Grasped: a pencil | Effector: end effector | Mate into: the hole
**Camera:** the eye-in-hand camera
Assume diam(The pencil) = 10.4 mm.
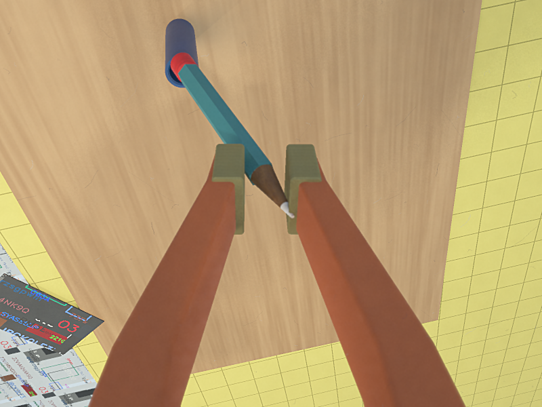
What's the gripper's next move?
Swing the pencil's back end 18.4° left and 7.4° closer to the camera, pivoting on its leading end. Move the pencil 6 mm farther from the camera. Then slide it straight in.
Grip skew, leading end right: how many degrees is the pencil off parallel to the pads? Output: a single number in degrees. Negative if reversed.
-25.6
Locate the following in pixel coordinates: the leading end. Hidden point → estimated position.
(180, 62)
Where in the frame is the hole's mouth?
(182, 72)
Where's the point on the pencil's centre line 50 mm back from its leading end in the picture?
(224, 123)
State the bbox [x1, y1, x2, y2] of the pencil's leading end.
[171, 53, 189, 70]
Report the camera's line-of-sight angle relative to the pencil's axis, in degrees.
33.8°
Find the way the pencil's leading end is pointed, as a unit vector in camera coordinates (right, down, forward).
[-0.45, -0.65, 0.61]
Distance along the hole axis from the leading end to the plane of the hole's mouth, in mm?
2 mm
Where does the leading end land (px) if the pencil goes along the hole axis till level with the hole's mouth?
(180, 60)
